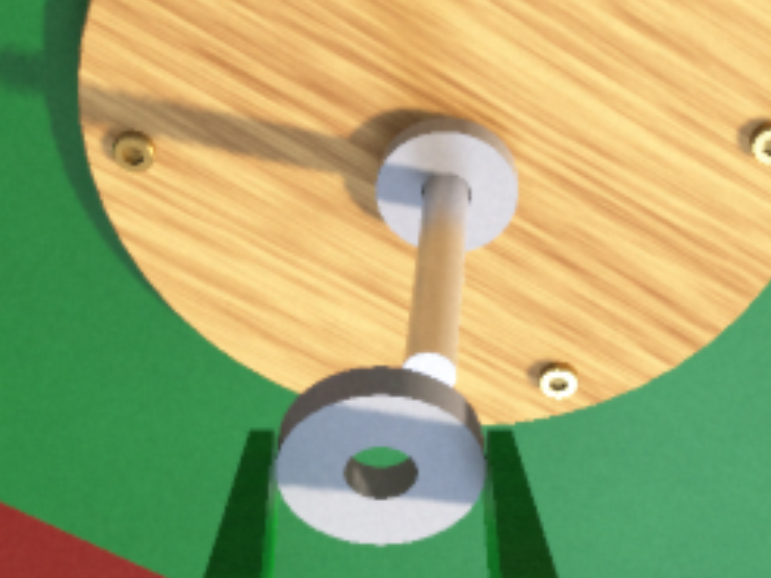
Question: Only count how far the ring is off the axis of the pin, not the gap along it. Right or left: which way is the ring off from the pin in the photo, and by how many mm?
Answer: Left, 4.3 mm
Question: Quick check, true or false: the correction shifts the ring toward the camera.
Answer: False
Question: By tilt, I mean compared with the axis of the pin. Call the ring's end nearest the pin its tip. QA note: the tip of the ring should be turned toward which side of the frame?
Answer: Right
